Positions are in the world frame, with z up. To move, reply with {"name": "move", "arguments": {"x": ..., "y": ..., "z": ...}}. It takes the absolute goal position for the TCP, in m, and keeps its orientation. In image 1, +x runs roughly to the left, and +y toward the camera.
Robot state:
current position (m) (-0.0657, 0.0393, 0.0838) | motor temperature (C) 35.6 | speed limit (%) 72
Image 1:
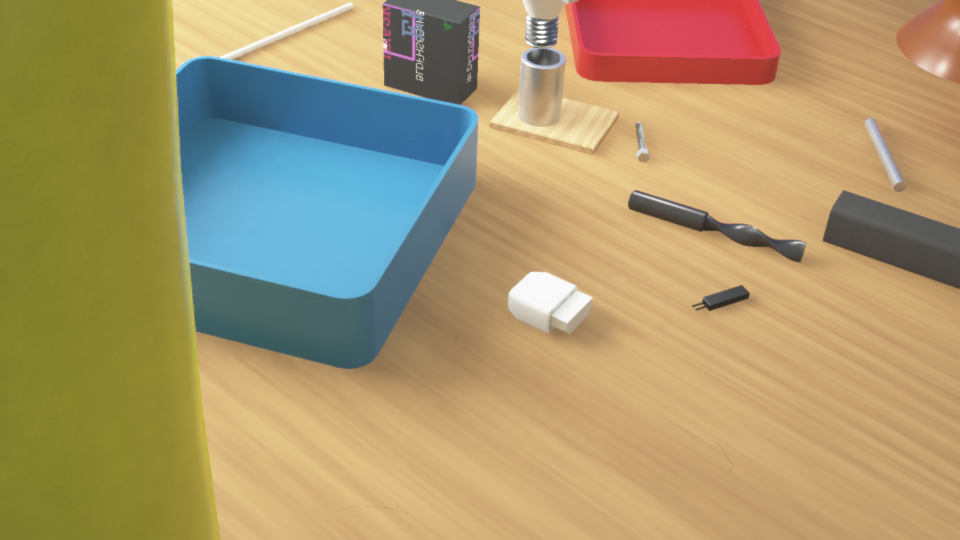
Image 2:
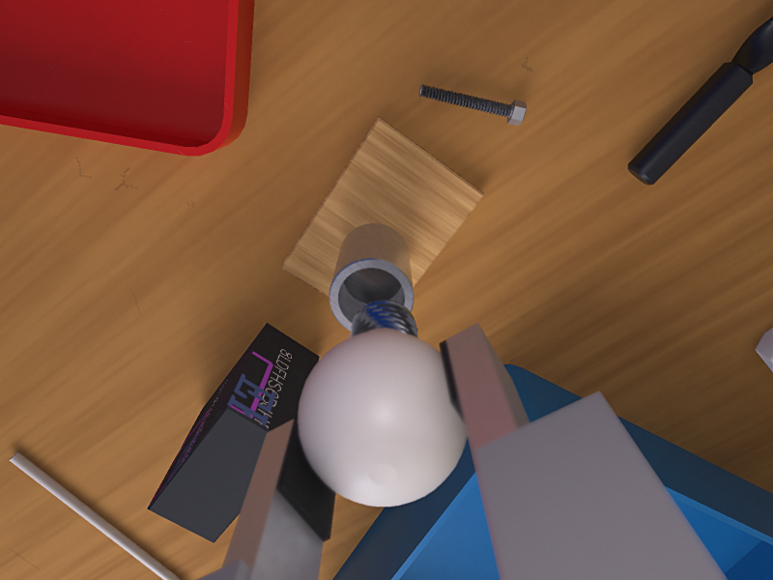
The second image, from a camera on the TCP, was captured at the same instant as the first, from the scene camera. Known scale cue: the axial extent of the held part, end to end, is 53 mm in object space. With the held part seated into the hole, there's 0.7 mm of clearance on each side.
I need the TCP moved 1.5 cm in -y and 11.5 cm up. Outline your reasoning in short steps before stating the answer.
Now at (-0.0657, 0.0393, 0.0838)
Move by (0.0000, -0.0150, 0.1150)
x: -0.0657 + 0.0000 = -0.0657
y: 0.0393 - 0.0150 = 0.0243
z: 0.0838 + 0.1150 = 0.1988
Answer: {"name": "move", "arguments": {"x": -0.0657, "y": 0.0243, "z": 0.1988}}

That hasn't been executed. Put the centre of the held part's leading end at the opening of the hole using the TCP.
{"name": "move", "arguments": {"x": -0.0675, "y": 0.0349, "z": 0.0726}}
